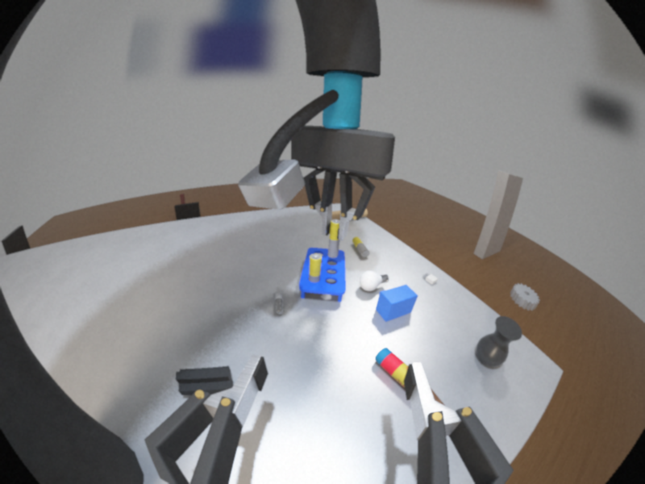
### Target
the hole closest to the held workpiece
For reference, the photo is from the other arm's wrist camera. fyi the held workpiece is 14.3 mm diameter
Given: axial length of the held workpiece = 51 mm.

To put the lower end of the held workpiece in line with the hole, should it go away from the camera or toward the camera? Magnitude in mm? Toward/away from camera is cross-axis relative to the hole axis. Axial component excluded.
Unclear from this view: somewhere between 3.0 mm toward and 9.0 mm away. I'd look again from closer, or from another side.
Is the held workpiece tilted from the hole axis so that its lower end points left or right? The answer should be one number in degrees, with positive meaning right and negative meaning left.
0
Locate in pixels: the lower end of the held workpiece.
[332, 254]
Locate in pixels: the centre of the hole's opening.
[332, 262]
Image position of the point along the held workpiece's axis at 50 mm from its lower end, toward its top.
[336, 221]
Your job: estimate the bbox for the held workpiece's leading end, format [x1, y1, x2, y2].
[327, 252, 338, 257]
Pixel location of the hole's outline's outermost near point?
[331, 265]
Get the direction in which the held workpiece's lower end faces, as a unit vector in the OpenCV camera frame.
[-0.07, 0.89, 0.46]
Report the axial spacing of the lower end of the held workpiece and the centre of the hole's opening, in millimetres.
12.8 mm
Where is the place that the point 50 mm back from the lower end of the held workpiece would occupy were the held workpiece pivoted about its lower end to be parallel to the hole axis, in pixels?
[336, 221]
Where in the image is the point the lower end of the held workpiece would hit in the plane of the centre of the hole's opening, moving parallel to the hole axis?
[332, 262]
